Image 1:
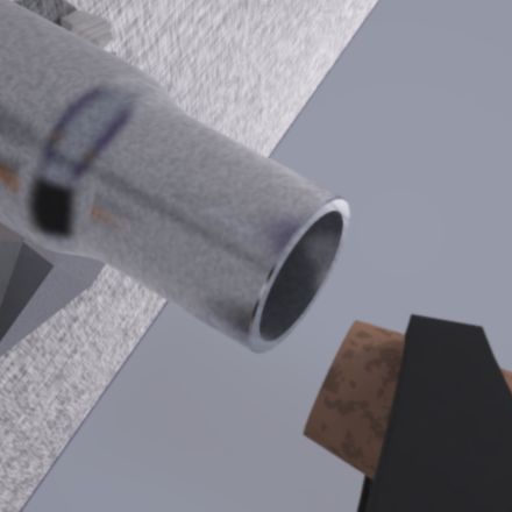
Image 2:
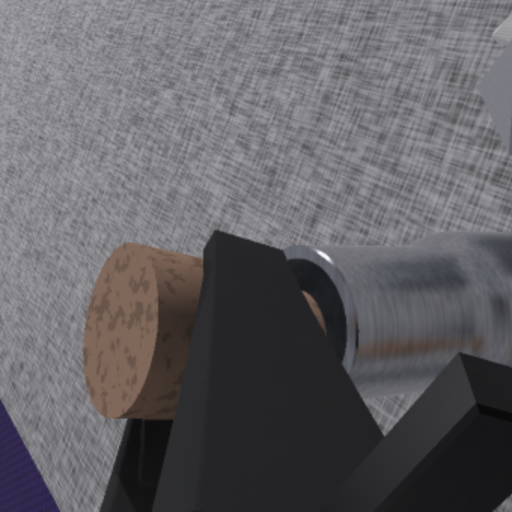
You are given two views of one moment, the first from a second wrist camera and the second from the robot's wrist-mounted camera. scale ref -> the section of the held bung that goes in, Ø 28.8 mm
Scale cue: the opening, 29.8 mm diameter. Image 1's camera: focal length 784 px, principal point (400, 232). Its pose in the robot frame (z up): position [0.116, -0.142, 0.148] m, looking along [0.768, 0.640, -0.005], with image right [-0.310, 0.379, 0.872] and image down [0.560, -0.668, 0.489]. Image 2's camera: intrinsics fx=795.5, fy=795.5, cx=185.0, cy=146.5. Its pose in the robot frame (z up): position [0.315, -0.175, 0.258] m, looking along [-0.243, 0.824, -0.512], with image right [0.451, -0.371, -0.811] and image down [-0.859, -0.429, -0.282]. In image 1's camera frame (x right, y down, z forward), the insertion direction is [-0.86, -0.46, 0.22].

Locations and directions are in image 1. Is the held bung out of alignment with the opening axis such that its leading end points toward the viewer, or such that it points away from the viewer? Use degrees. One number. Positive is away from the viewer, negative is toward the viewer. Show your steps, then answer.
Leading end at (330, 376)
10 mm back along its center line: (377, 398)
If it were straight, that would be at (375, 402)
The difference has a component of 1.1 px away from the viewer
At about 0.77 px/mm, that's 1.1 / 0.77 = 1.4 mm
Its back end leans asin(1.4 / 10) = 8° that way, so its leading end points toward the viewer
So: -8
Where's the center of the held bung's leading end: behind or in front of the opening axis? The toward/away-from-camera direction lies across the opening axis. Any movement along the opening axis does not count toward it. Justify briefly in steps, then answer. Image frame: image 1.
Image 1: leading end at (330, 376), opening at (303, 276)
Image 2: leading end at (288, 348), opening at (299, 324)
Let g be the gap along the axis, d the offset away from image 1's camera, and s the offset downward in image 1
s ≈ 14.2 mm
In image 1 it looks 14.0 mm out along the axis: 0.96 g + 0.29 d - 0.01 s = 14.0
In image 2 it looks 4.4 mm across the axis (down is positive): -0.99 d + 0.15 s = 4.4
Solving: g = 15.4 mm, d = -2.3 mm
So: in front
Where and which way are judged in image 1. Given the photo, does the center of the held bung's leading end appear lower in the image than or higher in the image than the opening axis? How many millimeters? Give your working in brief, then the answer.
Leading end at (330, 376), opening at (303, 276)
Gap along the axis ≈ 15.5 mm
Pushed straight in, it lands at (263, 336)
Its miss has a component of 72.4 px toward the bottom of the picture
Scale that way ≈ 5.1 px/mm
Offset = 72.4 / 5.1 = 14.2 mm
So: 14.2 mm lower
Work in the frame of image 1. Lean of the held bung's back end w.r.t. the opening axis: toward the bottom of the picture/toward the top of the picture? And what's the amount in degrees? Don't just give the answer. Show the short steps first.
Leading end at (330, 376)
10 mm back along its center line: (377, 398)
If it were straight, that would be at (375, 402)
The difference has a component of 5.1 px toward the top of the picture
At about 5.37 px/mm, that's 5.1 / 5.37 = 0.9 mm
Its back end leans asin(0.9 / 10) = 5° that way, so its leading end points toward the bottom of the picture
So: 5° up
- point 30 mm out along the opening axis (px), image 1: (433, 349)
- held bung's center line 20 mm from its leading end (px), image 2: (202, 338)
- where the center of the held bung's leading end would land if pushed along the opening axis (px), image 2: (344, 343)
